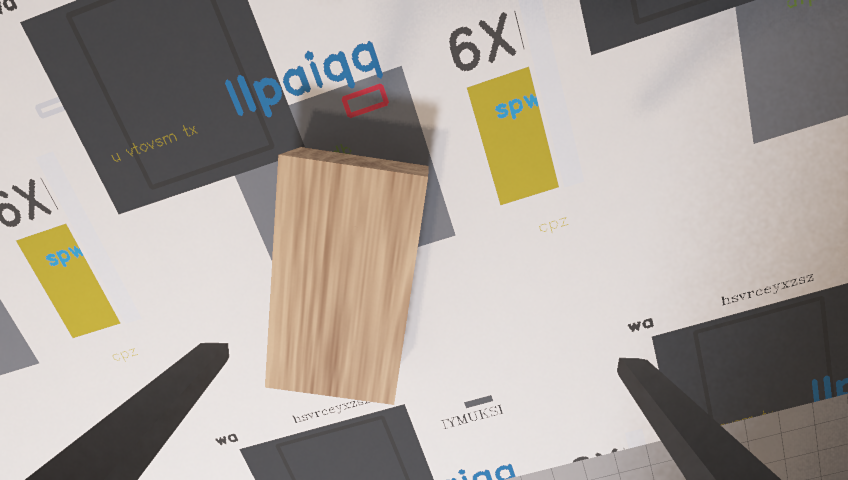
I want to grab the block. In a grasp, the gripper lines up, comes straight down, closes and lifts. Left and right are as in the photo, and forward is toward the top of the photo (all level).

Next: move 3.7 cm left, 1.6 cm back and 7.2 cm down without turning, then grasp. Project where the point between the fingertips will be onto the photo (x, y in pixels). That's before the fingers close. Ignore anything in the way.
(332, 297)

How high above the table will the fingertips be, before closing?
4.3 cm

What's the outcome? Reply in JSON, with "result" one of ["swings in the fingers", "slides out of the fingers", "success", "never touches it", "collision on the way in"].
{"result": "never touches it"}

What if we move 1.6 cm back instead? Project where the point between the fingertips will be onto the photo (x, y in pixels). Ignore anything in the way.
(422, 414)

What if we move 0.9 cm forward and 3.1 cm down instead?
(424, 276)

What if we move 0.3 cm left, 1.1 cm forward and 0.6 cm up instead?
(407, 328)

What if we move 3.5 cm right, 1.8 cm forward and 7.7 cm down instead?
(519, 211)

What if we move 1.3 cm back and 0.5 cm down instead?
(423, 392)

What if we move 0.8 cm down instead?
(423, 341)

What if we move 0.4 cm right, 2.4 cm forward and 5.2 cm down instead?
(436, 210)

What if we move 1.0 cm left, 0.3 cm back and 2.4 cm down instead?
(390, 323)
